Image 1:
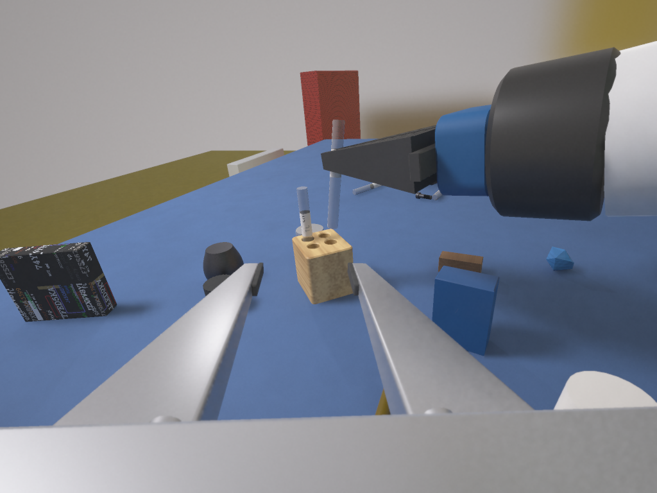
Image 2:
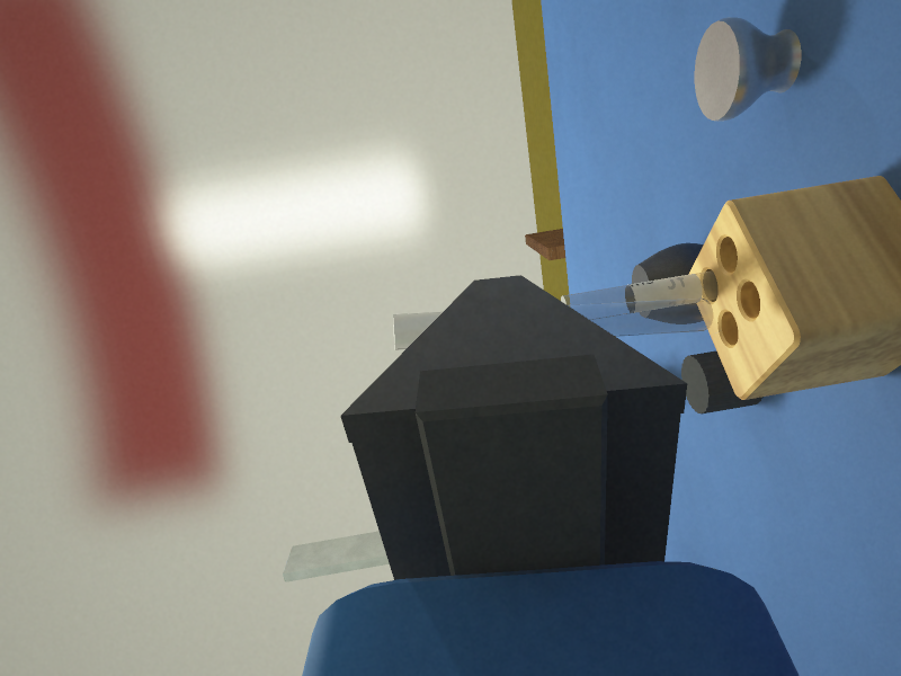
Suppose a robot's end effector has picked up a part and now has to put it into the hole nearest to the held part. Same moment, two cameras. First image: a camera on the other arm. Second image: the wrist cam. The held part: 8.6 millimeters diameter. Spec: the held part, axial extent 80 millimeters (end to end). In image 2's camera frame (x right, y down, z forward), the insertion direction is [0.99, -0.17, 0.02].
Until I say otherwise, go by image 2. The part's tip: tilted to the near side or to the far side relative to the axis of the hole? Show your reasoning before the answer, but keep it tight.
If it were straight, the part would be seen about 65° from end-on
It's seen about 58° from end-on
Its tail end leans 65 - 58 = 7° to the near side, so its tip points to the far side
=> Far side
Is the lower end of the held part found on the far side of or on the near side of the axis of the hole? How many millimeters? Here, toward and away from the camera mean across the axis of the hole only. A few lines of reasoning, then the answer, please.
Image 2: tip at x=704, y=314, hole at x=748, y=300
Image 1: tip at x=332, y=227, hole at x=331, y=241
Let g be the gap along the axis, d the offset away from image 2's camera, and s the offset downward in image 2
s ≈ 1.8 mm
In image 2 it looks 10.4 mm out along the axis: 0.88 g + 0.48 d = 10.4
In image 1 it looks 2.2 mm across the axis (right is positive): -0.99 d - 0.14 s = 2.2
Solving: g = 13.2 mm, d = -2.5 mm
=> Near side, 2.5 mm
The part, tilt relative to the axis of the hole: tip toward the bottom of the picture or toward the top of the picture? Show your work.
Tip at x=704, y=314
50 mm back along its center line: x=517, y=325
If it were straight, that would be at x=515, y=346
The difference has a component of 20.3 px toward the top of the picture
At about 3.95 px/mm, that's 20.3 / 3.95 = 5.1 mm
Its tail end leans asin(5.1 / 50) = 6° that way, so its tip points toward the bottom of the picture
=> Down
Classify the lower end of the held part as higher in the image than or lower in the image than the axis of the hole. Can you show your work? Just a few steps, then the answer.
Tip at x=704, y=314, hole at x=748, y=300
Gap along the axis ≈ 13.2 mm
Pushed straight in, it lands at x=754, y=306
Its miss has a component of 6.7 px toward the bottom of the picture
Scale that way ≈ 3.81 px/mm
Offset = 6.7 / 3.81 = 1.8 mm
=> Lower
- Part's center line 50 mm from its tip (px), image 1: x=336, y=163
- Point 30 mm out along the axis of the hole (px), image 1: x=328, y=206
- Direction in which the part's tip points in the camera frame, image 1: [-0.05, 0.93, 0.35]
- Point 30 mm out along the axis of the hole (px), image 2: x=637, y=319
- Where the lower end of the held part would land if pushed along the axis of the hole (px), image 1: x=333, y=242
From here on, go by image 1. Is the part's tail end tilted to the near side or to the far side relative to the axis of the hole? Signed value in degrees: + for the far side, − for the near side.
5
